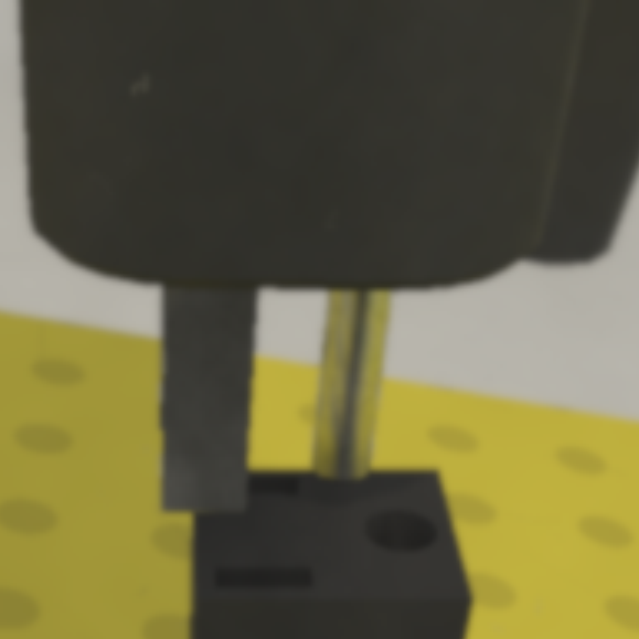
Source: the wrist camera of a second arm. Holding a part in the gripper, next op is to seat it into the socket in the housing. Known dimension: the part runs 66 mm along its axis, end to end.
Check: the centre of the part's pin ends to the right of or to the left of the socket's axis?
left
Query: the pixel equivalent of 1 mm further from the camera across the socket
7.2
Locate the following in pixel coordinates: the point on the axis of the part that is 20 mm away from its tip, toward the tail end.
(284, 205)
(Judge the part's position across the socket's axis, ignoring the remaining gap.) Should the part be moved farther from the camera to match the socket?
No
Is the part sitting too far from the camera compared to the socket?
Yes
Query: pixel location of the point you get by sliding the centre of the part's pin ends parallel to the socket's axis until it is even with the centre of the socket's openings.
(263, 501)
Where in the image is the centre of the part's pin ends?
(265, 469)
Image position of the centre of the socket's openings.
(325, 530)
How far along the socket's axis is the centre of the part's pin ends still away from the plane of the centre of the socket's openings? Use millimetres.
2.9 mm
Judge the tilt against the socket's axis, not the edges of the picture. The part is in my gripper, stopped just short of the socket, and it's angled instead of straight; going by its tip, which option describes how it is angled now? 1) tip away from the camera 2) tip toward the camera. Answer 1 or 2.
2
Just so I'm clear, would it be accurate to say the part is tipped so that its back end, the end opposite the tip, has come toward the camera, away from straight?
No
